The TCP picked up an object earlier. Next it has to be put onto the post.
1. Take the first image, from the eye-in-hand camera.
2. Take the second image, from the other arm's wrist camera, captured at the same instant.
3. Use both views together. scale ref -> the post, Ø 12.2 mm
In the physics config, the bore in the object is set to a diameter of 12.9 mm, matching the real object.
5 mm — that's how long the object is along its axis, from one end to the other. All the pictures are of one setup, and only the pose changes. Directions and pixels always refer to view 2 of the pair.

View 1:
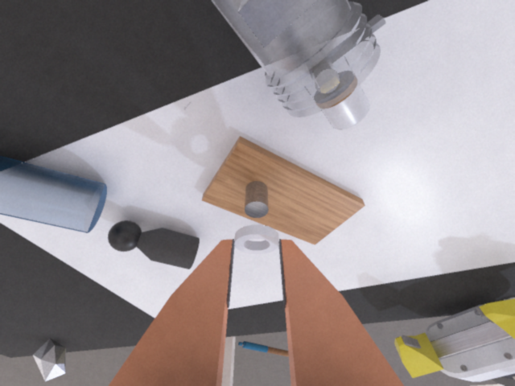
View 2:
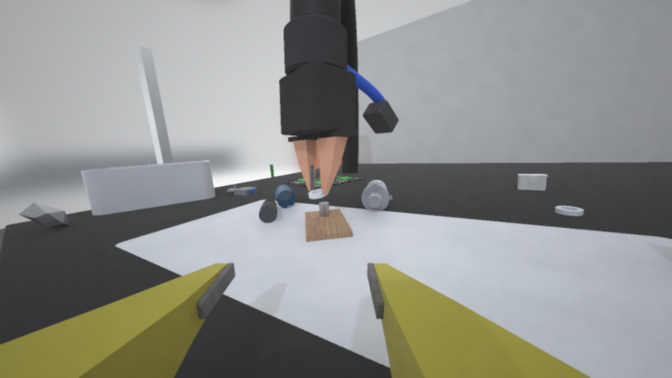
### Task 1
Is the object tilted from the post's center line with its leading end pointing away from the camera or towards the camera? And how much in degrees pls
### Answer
away, 5.2°

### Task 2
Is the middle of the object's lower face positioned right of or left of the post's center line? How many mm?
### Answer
left, 6 mm

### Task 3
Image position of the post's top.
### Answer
[323, 203]

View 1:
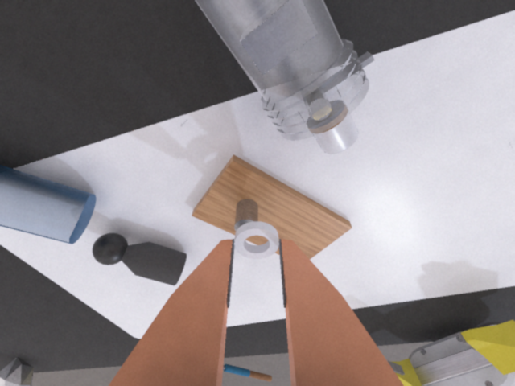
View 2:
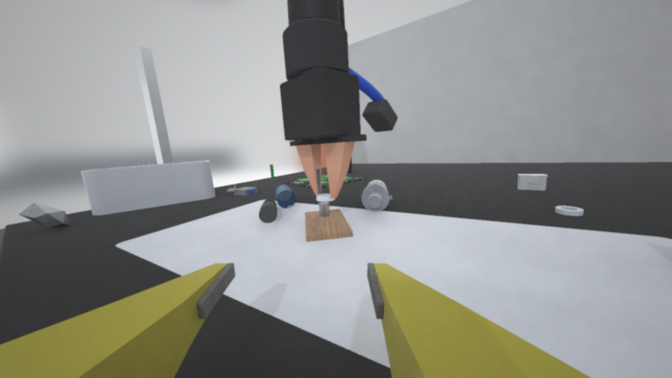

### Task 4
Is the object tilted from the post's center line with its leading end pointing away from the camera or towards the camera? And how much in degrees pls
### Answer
towards, 1.4°

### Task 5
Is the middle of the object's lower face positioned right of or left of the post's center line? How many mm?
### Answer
right, 2 mm

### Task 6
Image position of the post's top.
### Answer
[323, 203]

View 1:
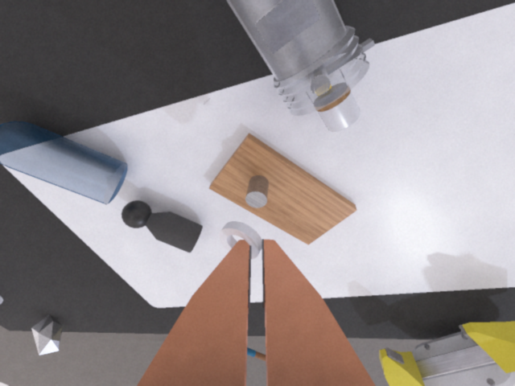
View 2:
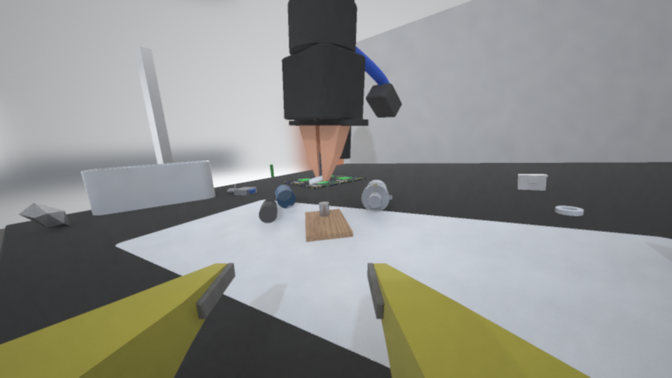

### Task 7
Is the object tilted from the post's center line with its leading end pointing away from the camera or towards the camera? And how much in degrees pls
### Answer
towards, 13.7°

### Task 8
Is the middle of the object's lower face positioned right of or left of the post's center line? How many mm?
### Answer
left, 4 mm

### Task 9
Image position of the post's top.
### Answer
[323, 203]

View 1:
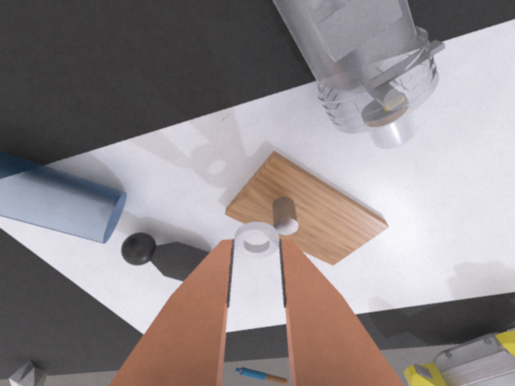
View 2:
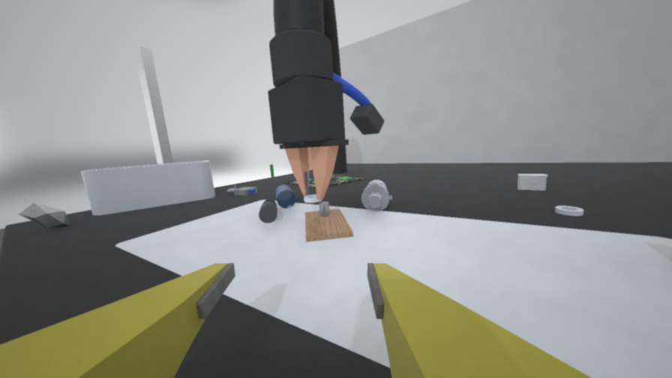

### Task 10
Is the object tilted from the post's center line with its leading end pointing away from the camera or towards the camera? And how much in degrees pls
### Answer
0.0°

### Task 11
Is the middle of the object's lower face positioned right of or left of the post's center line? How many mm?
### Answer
left, 13 mm

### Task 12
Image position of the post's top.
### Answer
[323, 203]

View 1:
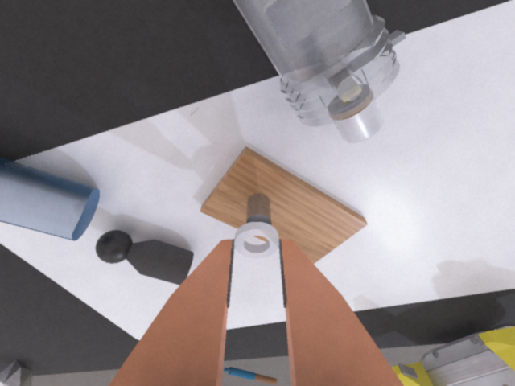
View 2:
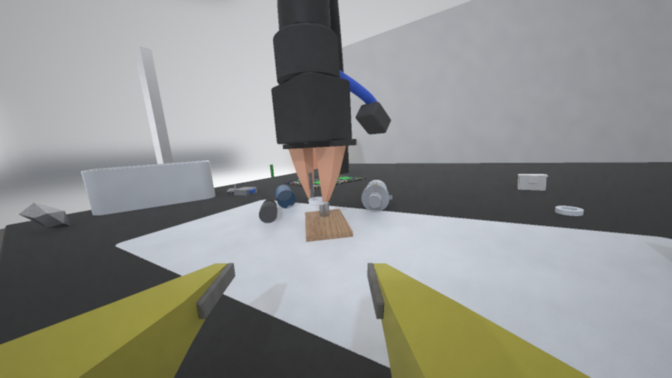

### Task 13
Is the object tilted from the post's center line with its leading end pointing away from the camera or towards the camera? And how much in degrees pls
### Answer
0.0°

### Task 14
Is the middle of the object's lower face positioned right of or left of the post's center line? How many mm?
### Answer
left, 7 mm

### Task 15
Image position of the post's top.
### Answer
[323, 203]

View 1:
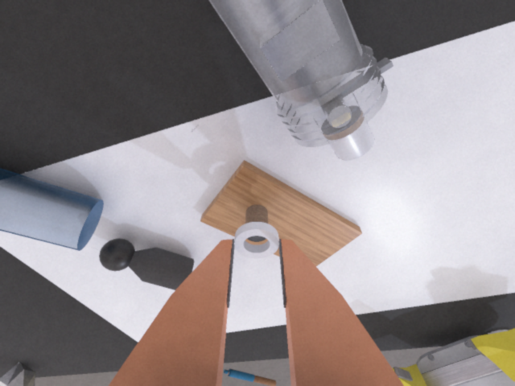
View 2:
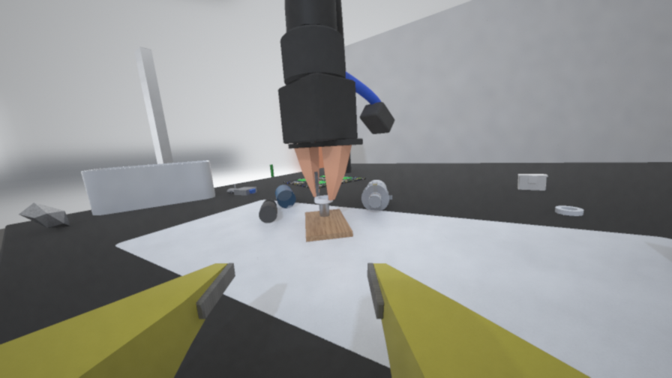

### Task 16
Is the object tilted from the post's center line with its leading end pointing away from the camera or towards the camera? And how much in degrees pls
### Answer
0.0°

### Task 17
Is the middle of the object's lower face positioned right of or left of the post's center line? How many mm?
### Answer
0 mm

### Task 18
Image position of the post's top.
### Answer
[323, 203]
